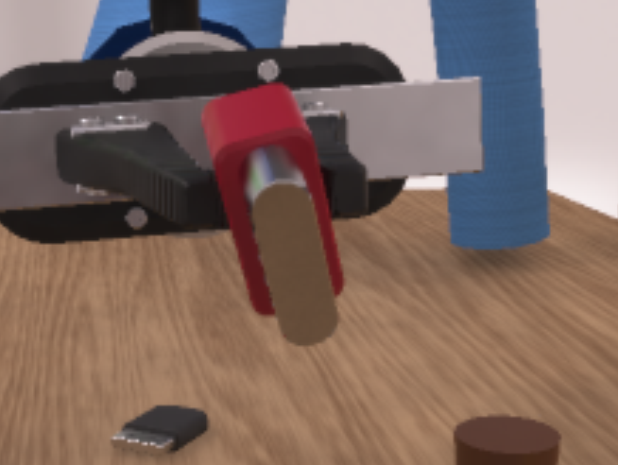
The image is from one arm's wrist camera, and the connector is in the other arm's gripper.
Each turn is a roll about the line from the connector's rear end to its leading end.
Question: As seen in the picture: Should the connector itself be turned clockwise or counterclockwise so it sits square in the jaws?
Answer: clockwise
